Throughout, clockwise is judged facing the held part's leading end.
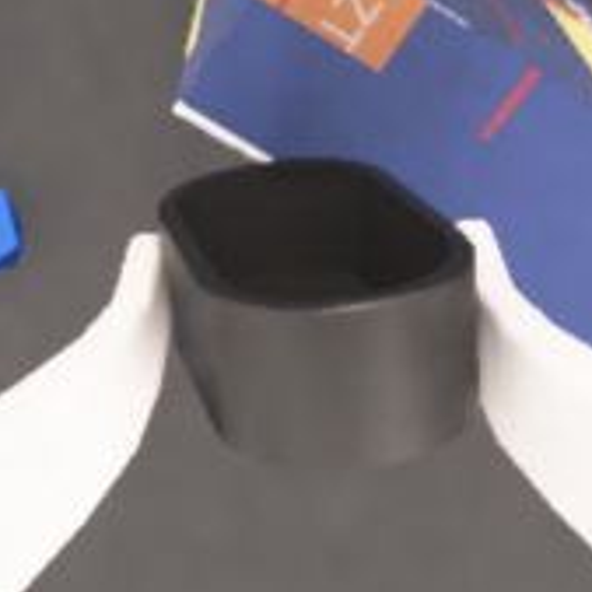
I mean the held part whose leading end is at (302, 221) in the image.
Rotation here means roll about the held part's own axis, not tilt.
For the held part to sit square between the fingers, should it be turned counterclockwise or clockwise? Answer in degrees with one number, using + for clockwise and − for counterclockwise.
16
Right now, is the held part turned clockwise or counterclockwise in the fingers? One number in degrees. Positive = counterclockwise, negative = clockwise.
16
